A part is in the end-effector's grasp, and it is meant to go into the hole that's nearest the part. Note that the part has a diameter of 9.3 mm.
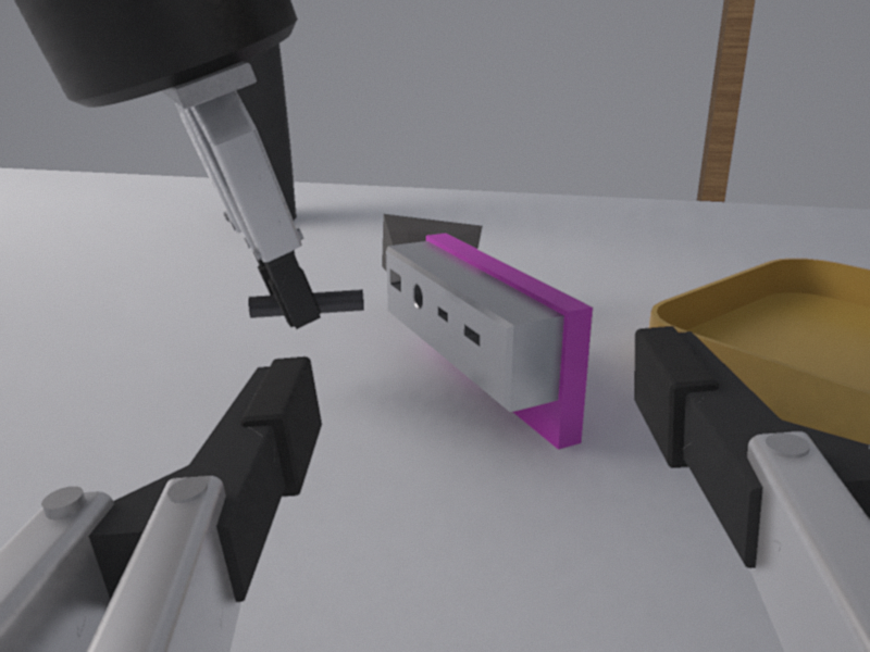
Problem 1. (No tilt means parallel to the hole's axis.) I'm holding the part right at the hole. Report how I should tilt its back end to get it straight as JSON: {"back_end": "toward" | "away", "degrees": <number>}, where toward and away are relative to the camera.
{"back_end": "toward", "degrees": 17}

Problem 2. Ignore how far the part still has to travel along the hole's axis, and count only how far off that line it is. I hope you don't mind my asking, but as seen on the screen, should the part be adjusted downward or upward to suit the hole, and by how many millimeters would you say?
Downward, 2.1 mm

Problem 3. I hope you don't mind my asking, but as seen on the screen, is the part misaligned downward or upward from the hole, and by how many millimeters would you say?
Upward, 2.1 mm

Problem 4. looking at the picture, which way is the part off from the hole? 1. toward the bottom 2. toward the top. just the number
2

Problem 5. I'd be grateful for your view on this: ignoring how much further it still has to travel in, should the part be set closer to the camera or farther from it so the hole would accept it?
closer

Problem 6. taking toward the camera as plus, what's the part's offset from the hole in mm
-5.2 mm

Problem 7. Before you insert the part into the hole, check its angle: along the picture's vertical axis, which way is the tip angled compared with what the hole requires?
Down
